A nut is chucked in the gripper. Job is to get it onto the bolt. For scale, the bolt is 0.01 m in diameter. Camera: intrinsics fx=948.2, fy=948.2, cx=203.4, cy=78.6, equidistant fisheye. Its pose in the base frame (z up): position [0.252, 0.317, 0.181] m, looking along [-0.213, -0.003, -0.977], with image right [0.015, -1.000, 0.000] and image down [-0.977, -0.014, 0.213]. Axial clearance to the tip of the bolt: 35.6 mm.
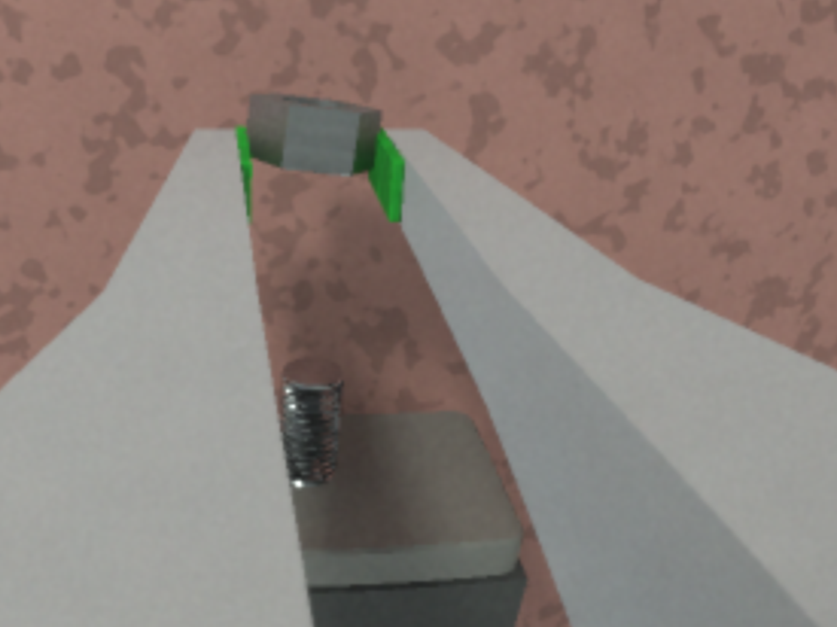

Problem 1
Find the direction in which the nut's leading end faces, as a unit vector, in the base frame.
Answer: [-0.98, 0.11, 0.14]
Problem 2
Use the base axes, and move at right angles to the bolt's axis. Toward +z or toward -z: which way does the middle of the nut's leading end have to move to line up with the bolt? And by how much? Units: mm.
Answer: -z, 5 mm
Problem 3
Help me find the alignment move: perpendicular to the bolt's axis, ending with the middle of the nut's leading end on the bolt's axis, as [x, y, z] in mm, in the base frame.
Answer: [0.0, -3.1, -4.9]
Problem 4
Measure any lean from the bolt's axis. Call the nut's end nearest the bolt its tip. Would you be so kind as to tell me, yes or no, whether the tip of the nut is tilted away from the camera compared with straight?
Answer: No
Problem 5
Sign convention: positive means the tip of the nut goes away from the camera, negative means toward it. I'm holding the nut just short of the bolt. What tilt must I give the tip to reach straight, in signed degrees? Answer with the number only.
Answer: 9
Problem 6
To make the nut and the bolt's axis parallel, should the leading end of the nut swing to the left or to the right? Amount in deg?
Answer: right, 5°
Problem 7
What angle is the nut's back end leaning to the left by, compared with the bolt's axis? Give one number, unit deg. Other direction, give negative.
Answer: -5
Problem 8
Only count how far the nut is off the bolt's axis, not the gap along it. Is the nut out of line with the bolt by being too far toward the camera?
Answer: Yes
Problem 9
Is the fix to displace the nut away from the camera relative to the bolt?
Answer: Yes
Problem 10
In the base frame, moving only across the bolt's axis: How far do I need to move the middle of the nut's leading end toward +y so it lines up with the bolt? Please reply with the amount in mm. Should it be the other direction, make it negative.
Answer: -3
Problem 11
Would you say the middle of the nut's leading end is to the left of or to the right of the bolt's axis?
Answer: left
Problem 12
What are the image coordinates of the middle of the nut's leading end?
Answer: (309, 163)
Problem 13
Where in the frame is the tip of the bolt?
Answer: (313, 371)
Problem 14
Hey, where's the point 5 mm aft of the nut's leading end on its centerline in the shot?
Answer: (313, 127)
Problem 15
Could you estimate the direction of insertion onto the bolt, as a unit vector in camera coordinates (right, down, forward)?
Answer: [-0.01, 0.98, 0.21]
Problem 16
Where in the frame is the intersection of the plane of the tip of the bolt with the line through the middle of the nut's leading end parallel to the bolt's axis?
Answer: (296, 387)
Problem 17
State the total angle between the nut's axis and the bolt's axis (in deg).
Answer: 10°
